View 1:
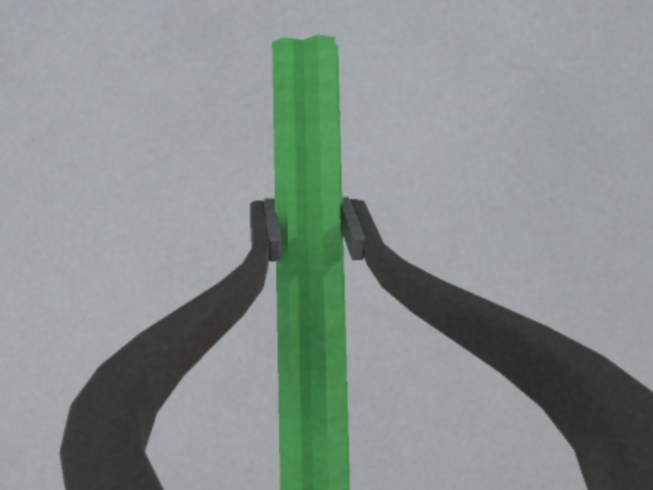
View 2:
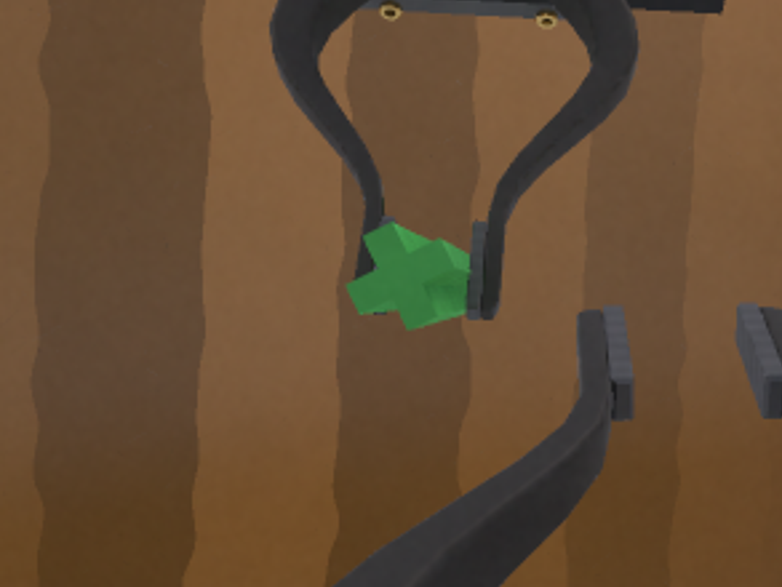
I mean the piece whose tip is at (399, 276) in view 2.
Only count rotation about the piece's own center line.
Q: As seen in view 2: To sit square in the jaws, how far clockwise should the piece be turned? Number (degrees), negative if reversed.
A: 29.5
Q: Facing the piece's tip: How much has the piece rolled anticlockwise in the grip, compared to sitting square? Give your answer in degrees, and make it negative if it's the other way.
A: 29.5
